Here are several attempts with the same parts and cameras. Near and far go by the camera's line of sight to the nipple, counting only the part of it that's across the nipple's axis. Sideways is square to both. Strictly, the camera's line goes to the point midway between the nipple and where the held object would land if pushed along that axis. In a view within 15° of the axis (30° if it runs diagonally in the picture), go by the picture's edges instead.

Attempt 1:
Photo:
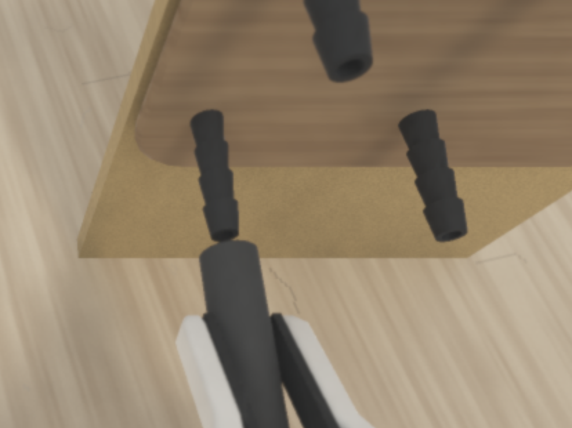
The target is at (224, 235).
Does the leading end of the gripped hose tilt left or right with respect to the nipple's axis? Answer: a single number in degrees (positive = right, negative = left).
0
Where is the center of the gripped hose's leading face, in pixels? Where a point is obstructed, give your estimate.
(227, 252)
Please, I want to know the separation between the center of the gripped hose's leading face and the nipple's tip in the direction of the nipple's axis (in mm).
3

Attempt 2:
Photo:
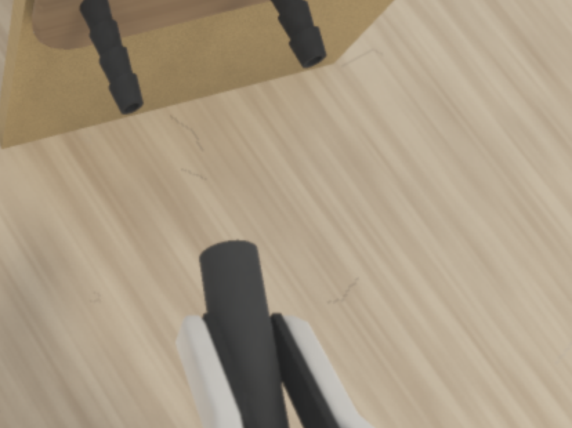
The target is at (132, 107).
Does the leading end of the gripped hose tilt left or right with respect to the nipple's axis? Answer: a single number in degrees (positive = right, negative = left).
10
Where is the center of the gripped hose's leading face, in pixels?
(227, 252)
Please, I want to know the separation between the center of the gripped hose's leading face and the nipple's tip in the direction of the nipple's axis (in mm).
31

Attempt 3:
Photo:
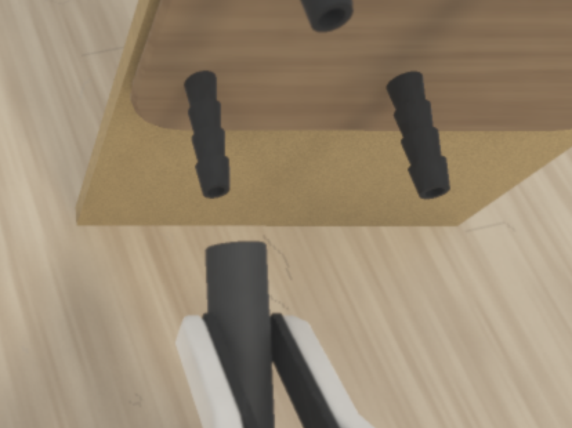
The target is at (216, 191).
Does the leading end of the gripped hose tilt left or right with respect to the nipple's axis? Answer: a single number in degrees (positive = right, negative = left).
5
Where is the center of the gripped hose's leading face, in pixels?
(235, 245)
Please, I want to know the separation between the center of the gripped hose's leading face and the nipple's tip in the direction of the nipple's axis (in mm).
12

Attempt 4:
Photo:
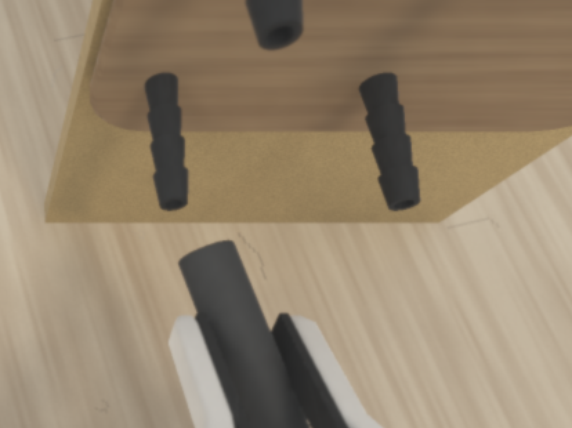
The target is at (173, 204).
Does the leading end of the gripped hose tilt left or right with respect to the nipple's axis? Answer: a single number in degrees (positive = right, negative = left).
-14
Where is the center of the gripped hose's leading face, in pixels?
(204, 251)
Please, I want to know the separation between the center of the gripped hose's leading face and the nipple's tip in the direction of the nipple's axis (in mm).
7

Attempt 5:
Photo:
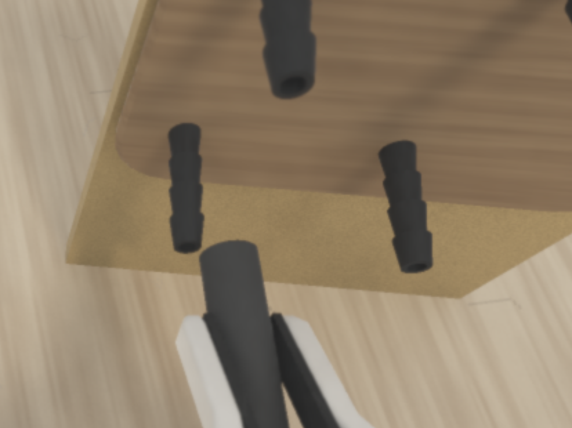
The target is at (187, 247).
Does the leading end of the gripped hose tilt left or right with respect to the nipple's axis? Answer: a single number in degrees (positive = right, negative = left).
-5
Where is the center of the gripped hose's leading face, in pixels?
(227, 252)
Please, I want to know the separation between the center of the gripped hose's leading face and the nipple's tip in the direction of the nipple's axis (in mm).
1

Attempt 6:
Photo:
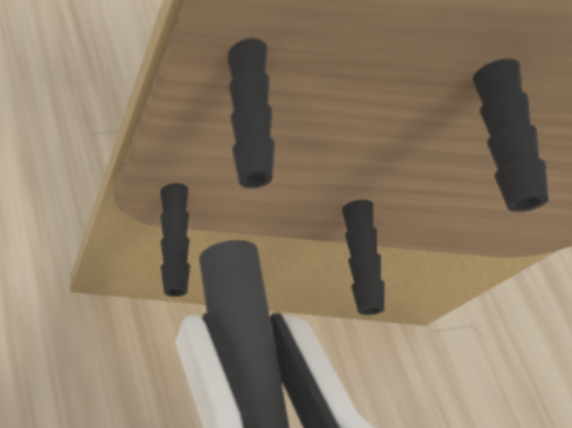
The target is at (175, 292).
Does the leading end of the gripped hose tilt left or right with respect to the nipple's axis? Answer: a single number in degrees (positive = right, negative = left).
-5
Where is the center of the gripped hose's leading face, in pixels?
(227, 252)
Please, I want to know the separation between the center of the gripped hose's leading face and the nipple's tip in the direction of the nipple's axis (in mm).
2

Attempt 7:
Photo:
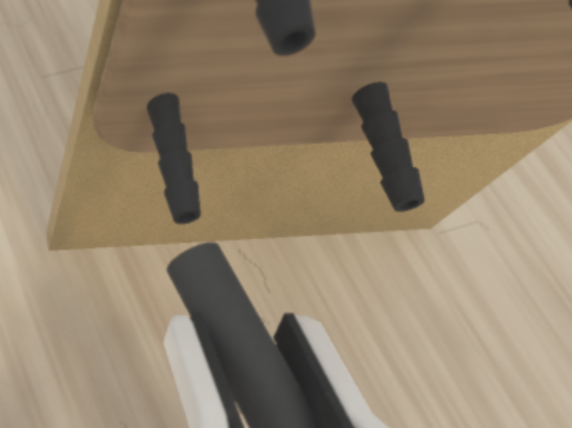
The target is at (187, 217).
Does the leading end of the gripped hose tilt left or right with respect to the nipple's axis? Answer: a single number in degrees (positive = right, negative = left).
-15
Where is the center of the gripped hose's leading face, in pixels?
(191, 256)
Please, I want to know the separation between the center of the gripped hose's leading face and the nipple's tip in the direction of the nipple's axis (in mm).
6

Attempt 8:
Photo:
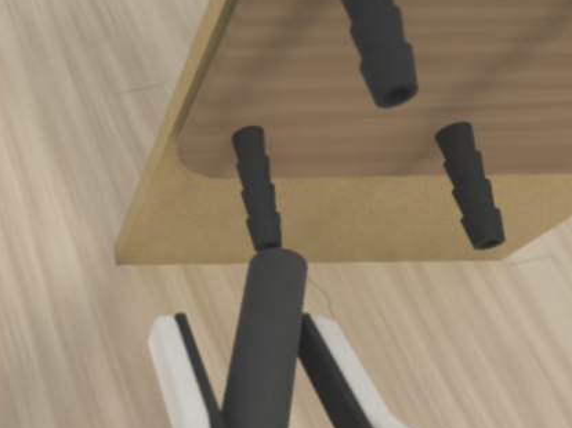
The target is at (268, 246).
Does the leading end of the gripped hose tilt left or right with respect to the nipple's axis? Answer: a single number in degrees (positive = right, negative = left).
12
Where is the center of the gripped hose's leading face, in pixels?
(277, 266)
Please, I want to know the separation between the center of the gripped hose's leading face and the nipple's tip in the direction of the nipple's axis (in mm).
4
